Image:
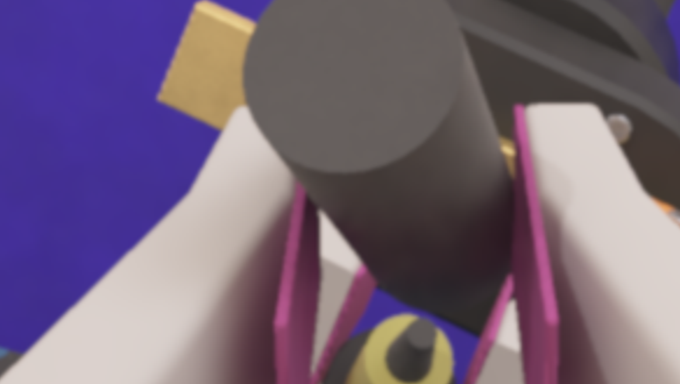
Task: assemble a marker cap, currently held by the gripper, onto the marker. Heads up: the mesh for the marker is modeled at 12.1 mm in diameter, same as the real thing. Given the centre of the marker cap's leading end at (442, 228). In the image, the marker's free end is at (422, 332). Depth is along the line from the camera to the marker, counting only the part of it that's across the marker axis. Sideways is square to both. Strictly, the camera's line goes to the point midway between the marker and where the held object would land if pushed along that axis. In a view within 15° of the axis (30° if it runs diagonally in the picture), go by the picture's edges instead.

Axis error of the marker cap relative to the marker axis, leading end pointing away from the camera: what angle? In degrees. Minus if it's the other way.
16
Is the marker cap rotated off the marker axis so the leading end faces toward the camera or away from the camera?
Away
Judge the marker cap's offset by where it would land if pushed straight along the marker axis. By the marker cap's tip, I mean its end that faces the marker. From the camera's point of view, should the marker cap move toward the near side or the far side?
Toward the far side.
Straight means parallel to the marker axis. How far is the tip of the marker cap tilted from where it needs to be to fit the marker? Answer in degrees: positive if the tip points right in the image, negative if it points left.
+14°
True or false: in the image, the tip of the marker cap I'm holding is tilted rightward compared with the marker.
True
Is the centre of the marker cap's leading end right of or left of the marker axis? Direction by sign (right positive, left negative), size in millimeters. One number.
-2.9
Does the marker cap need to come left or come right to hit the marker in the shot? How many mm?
Right, 2.9 mm
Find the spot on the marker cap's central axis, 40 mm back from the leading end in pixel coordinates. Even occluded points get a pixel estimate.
(363, 84)
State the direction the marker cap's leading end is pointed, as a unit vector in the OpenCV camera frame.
[0.15, 0.51, 0.84]
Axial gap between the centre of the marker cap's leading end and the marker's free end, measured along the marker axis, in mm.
30.5 mm
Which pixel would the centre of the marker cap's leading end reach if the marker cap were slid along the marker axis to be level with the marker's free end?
(393, 334)
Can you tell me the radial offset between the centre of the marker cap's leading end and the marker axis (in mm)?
3.4 mm
